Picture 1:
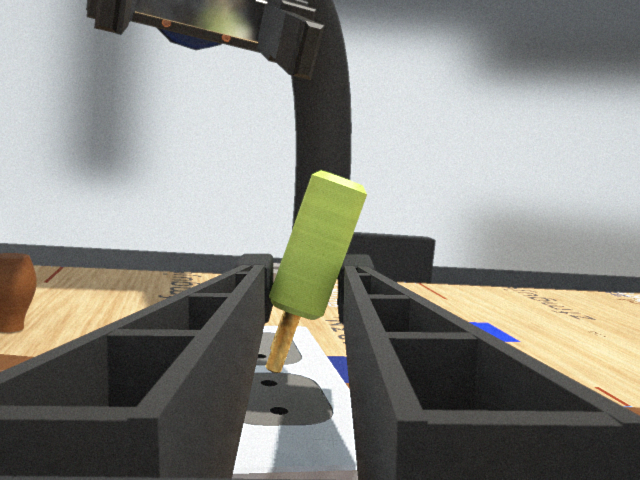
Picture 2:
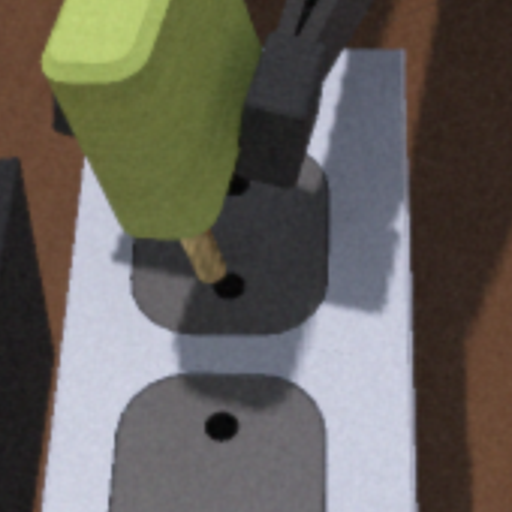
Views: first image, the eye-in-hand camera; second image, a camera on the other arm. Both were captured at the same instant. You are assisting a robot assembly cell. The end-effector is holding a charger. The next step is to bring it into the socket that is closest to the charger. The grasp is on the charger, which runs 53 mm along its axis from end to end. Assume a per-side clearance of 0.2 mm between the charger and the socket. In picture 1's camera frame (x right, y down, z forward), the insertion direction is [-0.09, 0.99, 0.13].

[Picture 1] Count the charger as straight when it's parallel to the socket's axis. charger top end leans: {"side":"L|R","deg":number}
{"side":"R","deg":14.7}

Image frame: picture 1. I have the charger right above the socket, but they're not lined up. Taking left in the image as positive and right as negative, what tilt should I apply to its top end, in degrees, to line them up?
14.7°

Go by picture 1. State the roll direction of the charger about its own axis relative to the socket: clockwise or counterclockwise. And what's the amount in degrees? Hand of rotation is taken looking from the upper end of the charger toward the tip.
clockwise, 12.4 degrees

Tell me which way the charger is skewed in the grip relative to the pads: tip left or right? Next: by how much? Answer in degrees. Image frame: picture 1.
left, 19.0 degrees

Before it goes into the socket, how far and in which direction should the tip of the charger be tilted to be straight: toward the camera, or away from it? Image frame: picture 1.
3.2° away from the camera

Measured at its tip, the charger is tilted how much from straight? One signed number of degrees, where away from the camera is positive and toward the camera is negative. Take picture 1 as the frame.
-3.2°

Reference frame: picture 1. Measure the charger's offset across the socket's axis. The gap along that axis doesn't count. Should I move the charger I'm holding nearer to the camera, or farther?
I should move it nearer.

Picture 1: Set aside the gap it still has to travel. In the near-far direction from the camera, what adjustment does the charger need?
Move it nearer the camera.

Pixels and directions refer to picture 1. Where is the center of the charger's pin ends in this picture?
[274, 360]

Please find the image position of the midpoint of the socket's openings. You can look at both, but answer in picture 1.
[273, 396]

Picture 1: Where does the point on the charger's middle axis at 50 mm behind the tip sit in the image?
[335, 189]

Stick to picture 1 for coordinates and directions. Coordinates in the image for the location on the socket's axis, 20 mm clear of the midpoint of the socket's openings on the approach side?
[279, 324]

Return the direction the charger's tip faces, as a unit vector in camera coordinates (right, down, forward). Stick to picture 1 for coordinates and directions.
[-0.34, 0.94, 0.06]

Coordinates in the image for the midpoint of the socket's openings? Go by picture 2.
[231, 233]

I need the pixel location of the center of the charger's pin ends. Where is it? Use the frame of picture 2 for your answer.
[229, 217]

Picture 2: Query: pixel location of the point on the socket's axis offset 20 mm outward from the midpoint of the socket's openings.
[231, 146]

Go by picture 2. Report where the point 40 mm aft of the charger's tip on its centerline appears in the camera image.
[149, 36]

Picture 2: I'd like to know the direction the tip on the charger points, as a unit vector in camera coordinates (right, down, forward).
[0.22, 0.74, 0.63]

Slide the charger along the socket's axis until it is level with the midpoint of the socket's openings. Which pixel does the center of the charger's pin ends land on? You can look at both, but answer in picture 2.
[229, 254]

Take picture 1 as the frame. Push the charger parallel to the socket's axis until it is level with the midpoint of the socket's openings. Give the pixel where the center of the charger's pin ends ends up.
[272, 390]
